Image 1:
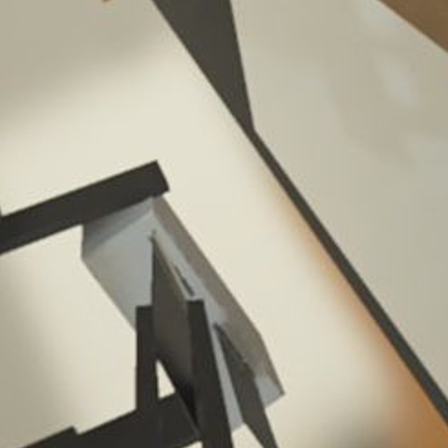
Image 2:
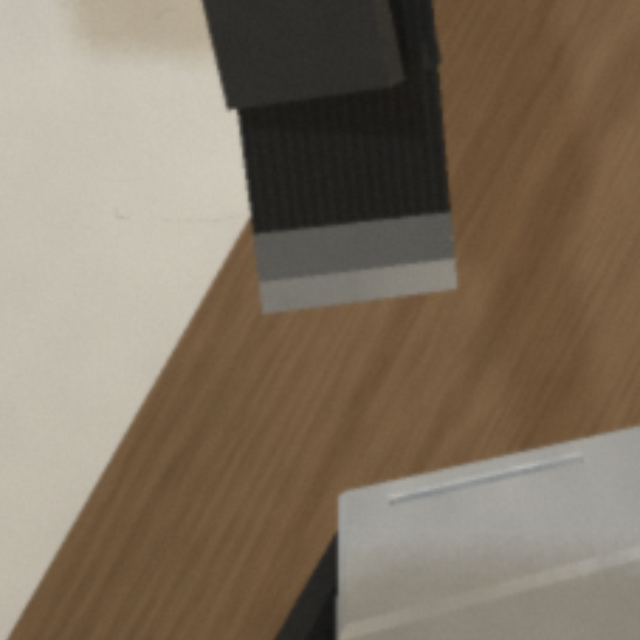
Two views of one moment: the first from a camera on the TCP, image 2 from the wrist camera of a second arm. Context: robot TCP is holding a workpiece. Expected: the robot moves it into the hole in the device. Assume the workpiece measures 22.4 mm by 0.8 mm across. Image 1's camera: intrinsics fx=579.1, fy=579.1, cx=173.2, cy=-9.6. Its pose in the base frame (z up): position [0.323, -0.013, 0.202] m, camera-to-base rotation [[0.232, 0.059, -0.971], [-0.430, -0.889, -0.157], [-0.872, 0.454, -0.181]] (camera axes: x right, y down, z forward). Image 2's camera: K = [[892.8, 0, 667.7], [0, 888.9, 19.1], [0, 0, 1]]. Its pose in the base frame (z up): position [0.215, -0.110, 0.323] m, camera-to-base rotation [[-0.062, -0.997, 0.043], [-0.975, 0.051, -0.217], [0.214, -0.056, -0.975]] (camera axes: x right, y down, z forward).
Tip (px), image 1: (172,267)
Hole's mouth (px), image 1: (172,266)
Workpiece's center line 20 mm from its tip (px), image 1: (174,324)
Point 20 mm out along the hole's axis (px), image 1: (182,311)
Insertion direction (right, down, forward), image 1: [-0.13, -0.11, 0.98]
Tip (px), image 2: (362,299)
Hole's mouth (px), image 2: (489,477)
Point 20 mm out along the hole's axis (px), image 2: (481,319)
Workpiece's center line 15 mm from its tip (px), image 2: (350,182)
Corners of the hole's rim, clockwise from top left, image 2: (390,496), (580,453), (583,459), (391,503)
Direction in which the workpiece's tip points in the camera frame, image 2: [0.04, 0.98, 0.18]
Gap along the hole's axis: 22.9 mm
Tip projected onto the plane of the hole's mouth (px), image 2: (373,480)
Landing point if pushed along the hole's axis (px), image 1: (162,221)
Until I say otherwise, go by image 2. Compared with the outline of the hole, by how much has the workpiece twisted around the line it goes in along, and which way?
Clockwise, 8°.
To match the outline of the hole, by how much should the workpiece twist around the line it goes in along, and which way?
Anticlockwise, 8°.
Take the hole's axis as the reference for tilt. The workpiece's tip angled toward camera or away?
away
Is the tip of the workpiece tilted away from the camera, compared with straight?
Yes
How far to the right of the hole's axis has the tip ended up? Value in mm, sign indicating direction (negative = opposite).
-13.7
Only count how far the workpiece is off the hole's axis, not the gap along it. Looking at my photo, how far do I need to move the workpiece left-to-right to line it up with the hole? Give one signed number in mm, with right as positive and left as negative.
+13.7 mm
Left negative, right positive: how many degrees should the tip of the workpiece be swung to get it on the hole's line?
-2°
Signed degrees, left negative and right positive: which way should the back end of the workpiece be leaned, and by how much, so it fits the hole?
+2°
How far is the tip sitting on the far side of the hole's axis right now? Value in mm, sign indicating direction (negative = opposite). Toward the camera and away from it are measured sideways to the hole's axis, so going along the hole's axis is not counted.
4.3
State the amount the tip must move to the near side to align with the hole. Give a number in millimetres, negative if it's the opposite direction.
4.3
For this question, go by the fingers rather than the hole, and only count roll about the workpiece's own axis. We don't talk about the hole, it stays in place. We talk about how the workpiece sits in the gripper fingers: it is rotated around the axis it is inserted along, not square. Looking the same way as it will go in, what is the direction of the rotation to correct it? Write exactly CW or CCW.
CW
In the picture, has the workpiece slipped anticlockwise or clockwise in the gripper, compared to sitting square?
anticlockwise
